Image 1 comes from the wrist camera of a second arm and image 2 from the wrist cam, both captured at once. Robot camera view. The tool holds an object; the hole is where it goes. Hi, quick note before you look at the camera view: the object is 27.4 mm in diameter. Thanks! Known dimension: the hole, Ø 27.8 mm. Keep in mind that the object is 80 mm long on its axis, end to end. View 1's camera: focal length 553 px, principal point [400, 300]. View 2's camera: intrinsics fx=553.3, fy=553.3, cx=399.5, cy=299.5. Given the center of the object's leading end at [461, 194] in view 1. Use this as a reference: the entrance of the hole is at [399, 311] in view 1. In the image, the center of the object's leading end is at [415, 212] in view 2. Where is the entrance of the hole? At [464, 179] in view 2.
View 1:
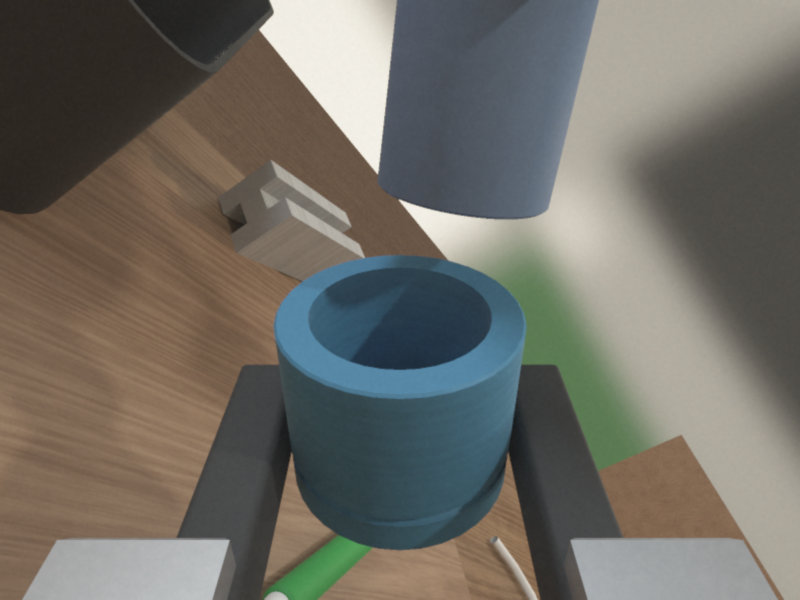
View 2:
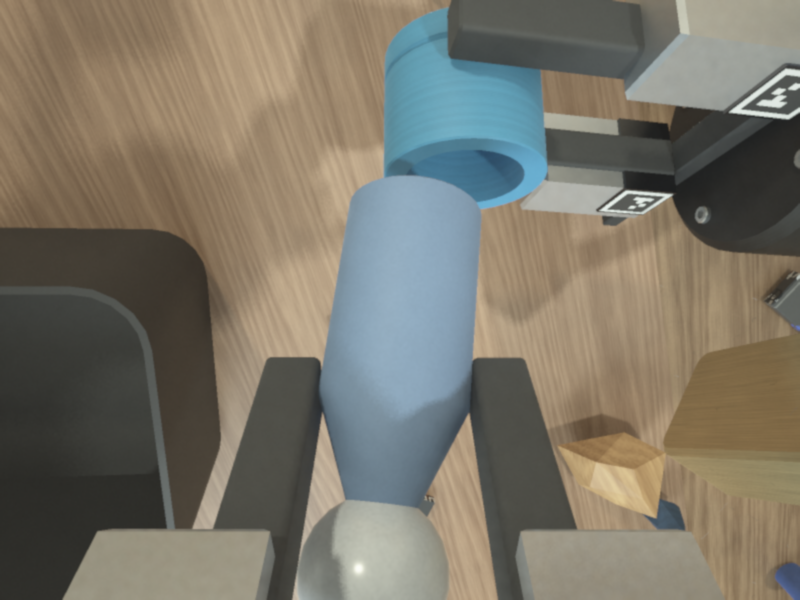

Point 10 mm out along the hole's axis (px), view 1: [399, 253]
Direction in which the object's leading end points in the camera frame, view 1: [-0.12, 0.90, 0.41]
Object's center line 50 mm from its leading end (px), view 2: [386, 460]
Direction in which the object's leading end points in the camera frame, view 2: [0.11, -0.92, 0.38]
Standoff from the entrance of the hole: 13.5 mm
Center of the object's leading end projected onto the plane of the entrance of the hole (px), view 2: [415, 153]
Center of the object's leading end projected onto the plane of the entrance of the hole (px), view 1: [457, 268]
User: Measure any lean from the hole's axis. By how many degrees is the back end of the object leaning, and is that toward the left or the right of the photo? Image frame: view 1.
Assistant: 7°, toward the right.
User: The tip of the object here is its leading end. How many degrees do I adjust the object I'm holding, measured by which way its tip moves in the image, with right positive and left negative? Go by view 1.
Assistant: 7°
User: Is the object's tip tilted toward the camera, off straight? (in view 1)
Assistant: Yes.
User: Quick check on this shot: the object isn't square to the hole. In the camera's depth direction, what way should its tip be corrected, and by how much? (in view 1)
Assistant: Away from the camera, 8°
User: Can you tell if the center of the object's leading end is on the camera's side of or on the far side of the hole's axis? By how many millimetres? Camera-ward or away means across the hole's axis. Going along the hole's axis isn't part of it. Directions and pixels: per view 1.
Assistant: Far side, 14.3 mm
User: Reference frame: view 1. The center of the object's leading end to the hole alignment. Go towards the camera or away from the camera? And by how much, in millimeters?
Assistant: Towards, 14.3 mm
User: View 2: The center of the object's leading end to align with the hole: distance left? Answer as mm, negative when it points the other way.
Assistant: -10.9
